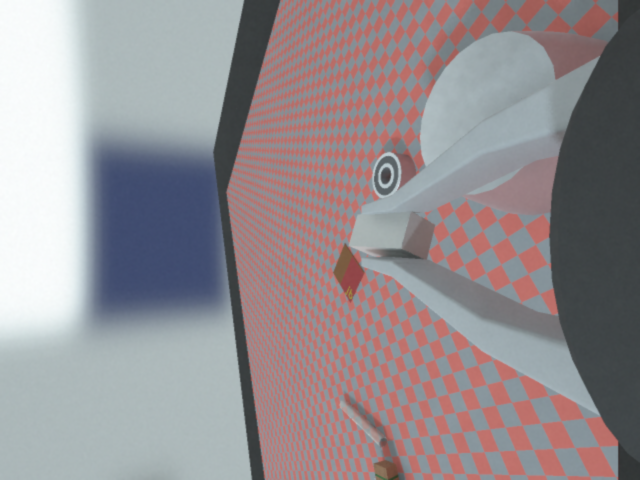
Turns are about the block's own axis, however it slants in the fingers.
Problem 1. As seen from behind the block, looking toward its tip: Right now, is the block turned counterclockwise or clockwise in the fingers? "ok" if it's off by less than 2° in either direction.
Clockwise
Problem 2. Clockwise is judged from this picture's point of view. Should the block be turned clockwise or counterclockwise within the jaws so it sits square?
Counterclockwise
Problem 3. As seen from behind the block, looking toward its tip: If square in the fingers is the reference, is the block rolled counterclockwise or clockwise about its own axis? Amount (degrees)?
20° clockwise
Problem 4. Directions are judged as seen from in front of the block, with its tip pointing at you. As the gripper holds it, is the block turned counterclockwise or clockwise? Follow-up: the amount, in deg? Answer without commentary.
20° counterclockwise
